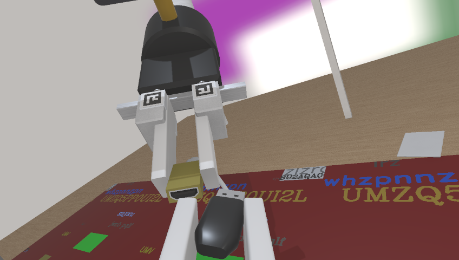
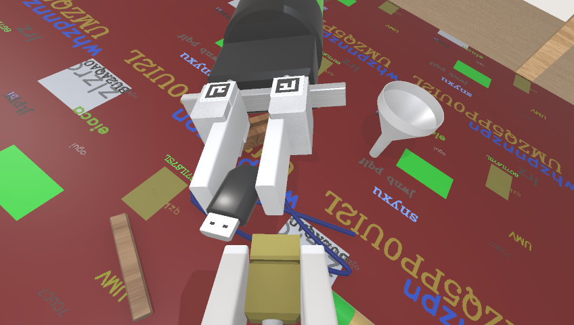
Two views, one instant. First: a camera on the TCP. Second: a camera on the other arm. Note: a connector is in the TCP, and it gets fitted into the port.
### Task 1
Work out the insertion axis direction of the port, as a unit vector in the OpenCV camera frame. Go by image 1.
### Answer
[-0.07, -0.35, 0.93]

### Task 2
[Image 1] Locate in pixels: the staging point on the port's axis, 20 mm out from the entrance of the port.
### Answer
[179, 220]

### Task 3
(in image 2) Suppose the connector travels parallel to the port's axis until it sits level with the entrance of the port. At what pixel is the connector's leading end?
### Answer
[214, 241]

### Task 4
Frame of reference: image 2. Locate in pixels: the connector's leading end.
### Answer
[215, 236]

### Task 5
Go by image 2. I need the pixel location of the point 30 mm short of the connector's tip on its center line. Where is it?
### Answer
[245, 180]

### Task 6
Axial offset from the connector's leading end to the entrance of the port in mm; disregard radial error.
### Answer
2.3 mm

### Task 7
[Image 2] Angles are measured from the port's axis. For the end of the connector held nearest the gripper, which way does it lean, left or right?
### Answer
right

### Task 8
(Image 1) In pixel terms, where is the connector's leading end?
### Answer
[232, 193]

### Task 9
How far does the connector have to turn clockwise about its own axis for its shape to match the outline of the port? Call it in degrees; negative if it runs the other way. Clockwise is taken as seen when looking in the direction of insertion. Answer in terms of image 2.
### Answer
-8

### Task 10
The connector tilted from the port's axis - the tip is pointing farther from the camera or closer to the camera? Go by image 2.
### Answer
farther

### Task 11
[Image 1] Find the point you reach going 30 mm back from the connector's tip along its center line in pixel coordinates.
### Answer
[216, 237]

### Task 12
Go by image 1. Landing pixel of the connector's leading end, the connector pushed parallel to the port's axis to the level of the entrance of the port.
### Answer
[231, 190]

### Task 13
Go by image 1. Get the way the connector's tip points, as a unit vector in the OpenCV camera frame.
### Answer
[0.23, -0.38, 0.90]

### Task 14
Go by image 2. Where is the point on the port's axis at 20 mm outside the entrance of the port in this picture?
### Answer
[278, 197]

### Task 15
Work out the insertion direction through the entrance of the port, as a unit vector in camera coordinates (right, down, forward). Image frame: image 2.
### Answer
[-0.02, 0.76, -0.65]

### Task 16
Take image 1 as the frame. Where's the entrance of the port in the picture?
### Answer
[184, 193]

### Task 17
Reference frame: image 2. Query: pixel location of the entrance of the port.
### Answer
[276, 239]

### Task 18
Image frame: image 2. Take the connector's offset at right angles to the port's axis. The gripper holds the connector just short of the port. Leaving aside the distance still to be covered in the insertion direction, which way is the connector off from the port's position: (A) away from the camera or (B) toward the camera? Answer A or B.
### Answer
A

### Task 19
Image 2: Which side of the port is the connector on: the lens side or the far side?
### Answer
the far side

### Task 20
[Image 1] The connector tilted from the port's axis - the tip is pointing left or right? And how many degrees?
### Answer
right, 17°

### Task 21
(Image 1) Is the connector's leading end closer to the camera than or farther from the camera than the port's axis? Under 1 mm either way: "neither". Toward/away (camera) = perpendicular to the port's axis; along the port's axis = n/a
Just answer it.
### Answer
closer

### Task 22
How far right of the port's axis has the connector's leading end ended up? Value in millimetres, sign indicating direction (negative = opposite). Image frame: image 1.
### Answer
25.4
